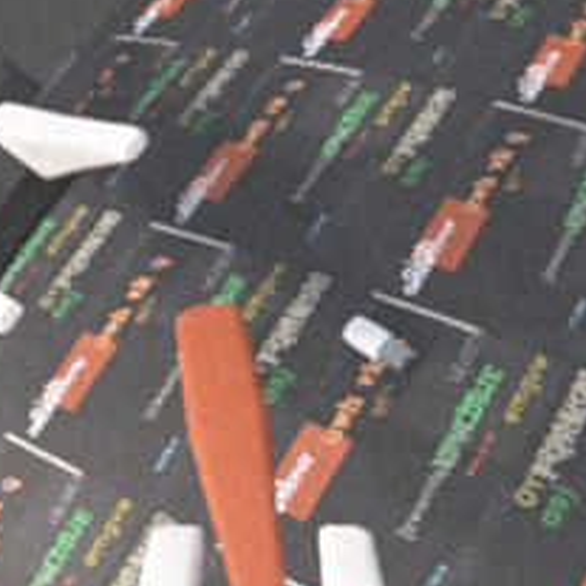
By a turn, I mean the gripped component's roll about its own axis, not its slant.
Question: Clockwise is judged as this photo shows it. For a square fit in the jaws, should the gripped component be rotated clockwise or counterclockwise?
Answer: Clockwise
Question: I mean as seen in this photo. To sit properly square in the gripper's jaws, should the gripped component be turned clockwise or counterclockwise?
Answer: Clockwise
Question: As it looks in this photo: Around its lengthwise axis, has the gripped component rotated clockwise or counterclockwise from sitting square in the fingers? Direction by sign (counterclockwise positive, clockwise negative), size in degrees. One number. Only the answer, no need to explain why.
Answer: +7.0
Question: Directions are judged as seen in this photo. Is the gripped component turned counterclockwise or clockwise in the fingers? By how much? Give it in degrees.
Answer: Counterclockwise, 7.0°
